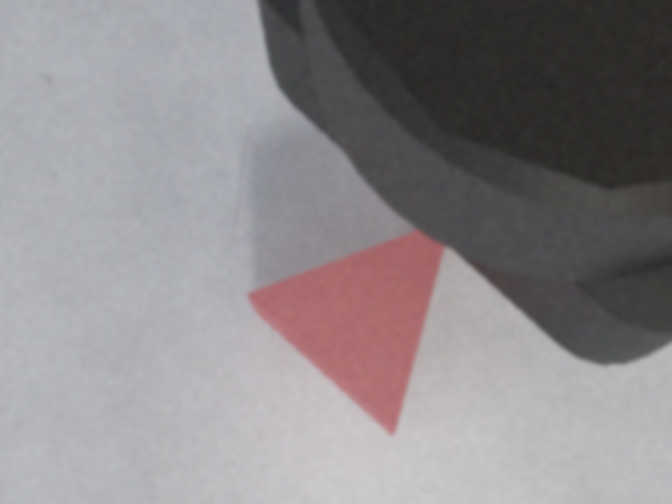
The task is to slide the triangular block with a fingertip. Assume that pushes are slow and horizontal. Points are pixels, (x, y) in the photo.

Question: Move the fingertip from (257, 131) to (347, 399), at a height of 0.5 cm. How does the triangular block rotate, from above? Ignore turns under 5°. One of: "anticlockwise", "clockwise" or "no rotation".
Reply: anticlockwise
